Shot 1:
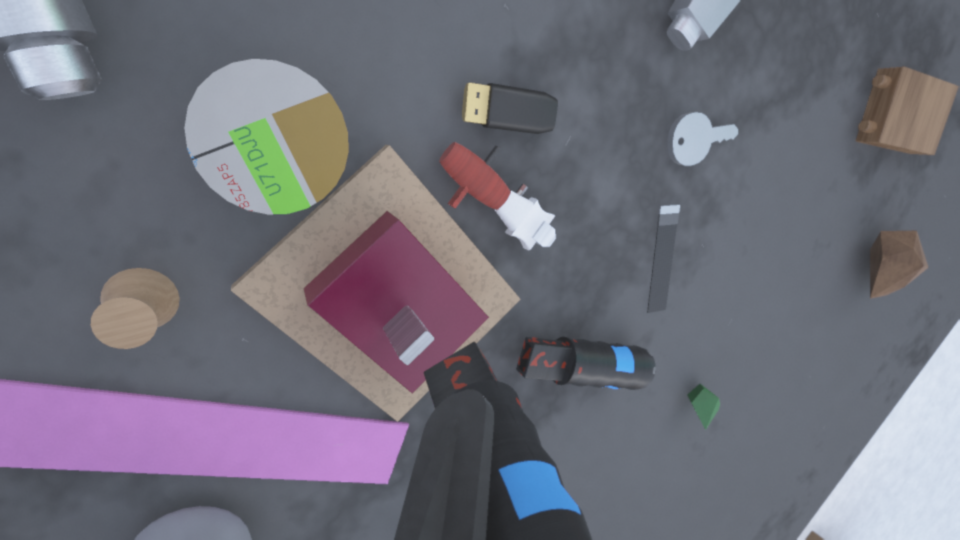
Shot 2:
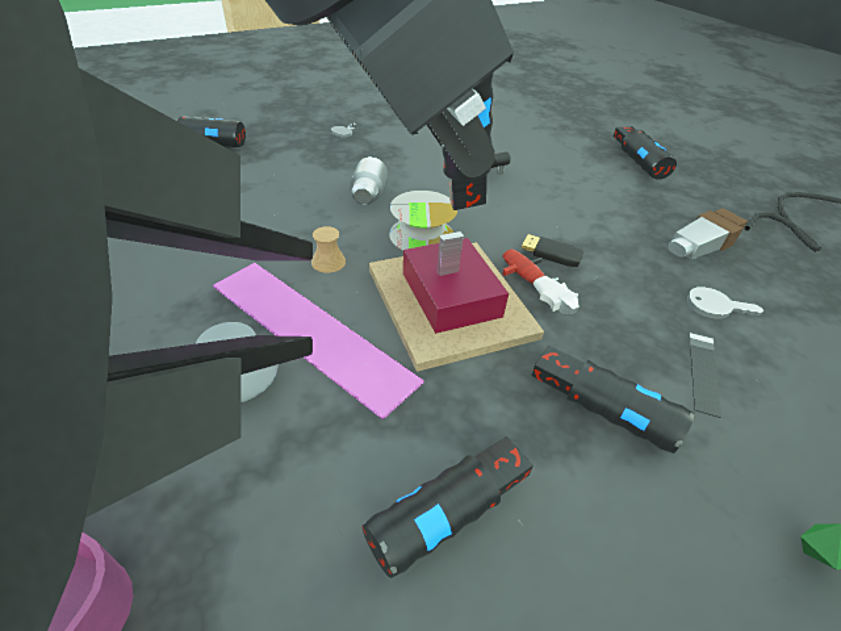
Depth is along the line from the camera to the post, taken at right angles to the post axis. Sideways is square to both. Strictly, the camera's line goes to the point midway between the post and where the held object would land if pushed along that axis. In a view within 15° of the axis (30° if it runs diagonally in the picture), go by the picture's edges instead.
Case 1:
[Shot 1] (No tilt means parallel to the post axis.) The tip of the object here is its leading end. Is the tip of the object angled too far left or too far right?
Too far right
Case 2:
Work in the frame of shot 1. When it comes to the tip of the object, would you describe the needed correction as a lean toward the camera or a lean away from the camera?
Away
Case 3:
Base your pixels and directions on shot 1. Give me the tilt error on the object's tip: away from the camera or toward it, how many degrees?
Toward the camera, 6°
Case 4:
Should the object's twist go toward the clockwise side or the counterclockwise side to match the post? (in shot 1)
counterclockwise
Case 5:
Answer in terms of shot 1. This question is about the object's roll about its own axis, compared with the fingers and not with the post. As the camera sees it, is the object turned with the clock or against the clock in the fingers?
with
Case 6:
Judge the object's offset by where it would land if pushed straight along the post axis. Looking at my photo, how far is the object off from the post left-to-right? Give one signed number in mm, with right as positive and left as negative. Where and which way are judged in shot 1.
+6.3 mm
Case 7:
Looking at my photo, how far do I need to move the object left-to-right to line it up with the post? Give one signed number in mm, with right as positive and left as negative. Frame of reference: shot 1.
-6.3 mm
